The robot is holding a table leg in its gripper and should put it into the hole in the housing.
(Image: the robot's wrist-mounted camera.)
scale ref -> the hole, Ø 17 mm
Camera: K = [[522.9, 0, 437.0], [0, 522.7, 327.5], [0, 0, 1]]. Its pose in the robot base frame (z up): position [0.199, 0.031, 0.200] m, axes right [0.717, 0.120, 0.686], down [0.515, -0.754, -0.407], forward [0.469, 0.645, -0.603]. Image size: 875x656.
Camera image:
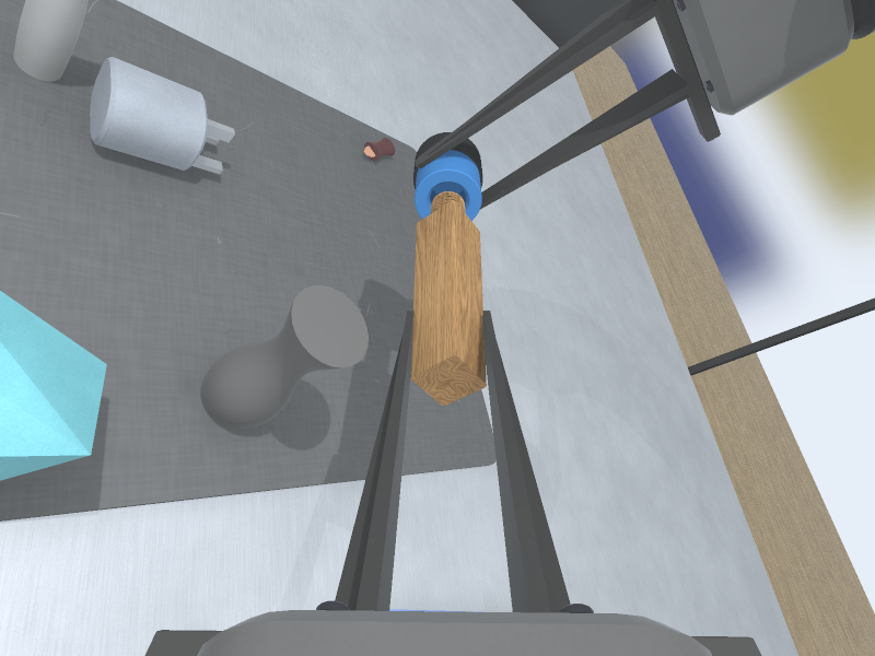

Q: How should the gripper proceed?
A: It's lined up and straight, so push it straight in.
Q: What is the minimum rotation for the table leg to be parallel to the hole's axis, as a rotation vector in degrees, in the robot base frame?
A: [0, 0, 0]
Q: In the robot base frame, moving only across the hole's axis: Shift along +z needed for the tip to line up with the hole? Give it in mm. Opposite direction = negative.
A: 0.3
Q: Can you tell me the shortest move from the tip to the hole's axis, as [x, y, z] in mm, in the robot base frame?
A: [-0.2, 0.0, 0.3]
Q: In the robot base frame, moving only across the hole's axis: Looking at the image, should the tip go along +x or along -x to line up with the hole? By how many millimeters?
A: 0.2 mm -x
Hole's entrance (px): (448, 201)
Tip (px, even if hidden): (448, 206)
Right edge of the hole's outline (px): (466, 201)
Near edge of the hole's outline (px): (448, 184)
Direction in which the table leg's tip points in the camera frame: [0.01, -0.68, 0.73]
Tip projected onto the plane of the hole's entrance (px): (448, 201)
